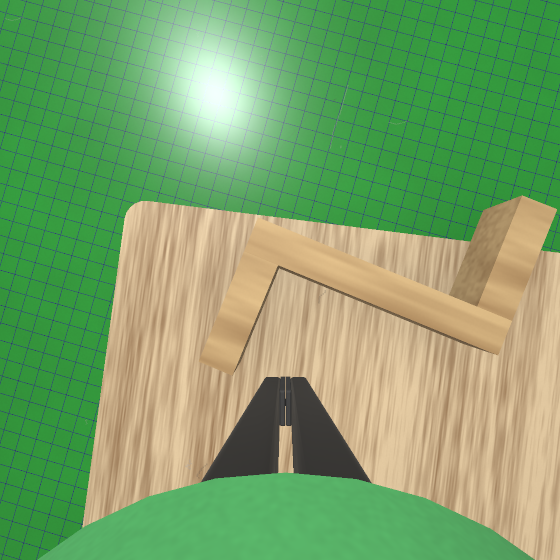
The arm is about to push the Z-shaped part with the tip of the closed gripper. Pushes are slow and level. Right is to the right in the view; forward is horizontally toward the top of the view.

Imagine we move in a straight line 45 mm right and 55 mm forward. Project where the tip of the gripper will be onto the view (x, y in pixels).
[388, 263]

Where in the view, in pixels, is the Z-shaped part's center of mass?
[368, 285]

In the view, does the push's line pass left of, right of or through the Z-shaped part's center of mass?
Through it

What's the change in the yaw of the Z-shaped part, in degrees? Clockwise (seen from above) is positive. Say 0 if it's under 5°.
0

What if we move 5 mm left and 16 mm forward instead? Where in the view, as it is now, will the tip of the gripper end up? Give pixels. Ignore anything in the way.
[274, 353]

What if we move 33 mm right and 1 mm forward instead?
[362, 389]

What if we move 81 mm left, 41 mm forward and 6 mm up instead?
[92, 296]

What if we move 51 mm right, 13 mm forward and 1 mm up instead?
[404, 361]
